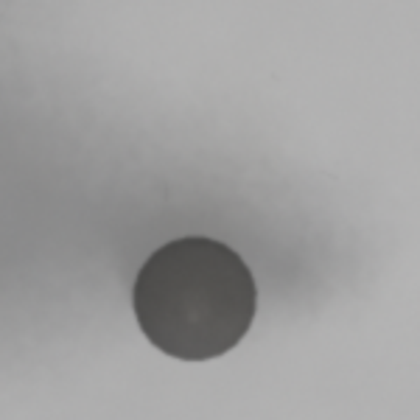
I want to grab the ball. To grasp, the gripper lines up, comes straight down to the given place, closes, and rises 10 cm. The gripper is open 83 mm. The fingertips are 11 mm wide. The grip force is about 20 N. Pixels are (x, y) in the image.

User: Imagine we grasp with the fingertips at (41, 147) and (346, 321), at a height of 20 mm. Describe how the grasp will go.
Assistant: It slips out as the fingers close.
